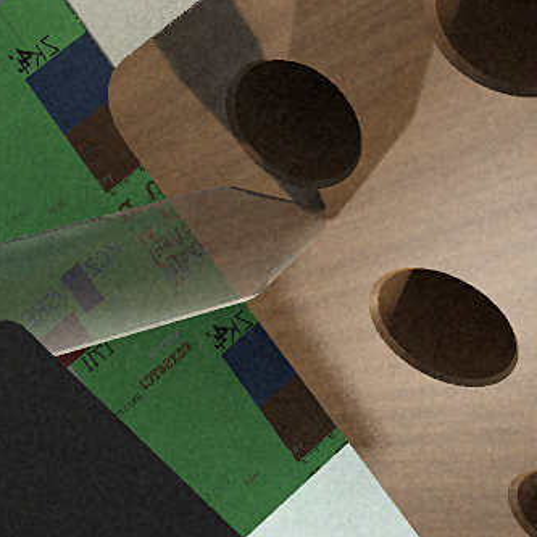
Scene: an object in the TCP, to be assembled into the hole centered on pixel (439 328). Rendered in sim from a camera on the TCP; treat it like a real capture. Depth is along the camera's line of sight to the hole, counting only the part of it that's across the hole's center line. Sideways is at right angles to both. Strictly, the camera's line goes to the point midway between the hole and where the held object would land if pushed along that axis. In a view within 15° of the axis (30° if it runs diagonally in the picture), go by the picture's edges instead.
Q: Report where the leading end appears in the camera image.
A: (315, 220)
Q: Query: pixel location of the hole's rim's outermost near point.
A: (481, 298)
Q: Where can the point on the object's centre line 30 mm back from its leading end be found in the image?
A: (57, 291)
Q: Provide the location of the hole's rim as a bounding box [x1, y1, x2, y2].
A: [374, 272, 511, 382]
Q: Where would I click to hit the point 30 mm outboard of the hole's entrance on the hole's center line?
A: (229, 521)
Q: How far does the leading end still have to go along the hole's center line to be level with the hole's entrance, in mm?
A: 1 mm
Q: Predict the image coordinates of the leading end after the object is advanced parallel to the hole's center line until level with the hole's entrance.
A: (319, 216)
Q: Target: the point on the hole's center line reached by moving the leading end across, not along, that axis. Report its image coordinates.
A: (434, 332)
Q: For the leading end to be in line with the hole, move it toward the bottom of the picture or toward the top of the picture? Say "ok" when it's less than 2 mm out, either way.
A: down
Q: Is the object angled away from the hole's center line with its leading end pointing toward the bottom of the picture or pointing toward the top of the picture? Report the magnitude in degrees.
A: down, 19.8°
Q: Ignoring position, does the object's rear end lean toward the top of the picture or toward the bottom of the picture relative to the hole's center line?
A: up
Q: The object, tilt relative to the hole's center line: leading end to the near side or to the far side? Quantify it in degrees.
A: far side, 10.9°
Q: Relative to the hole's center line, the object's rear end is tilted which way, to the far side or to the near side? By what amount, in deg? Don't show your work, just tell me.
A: near side, 10.9°
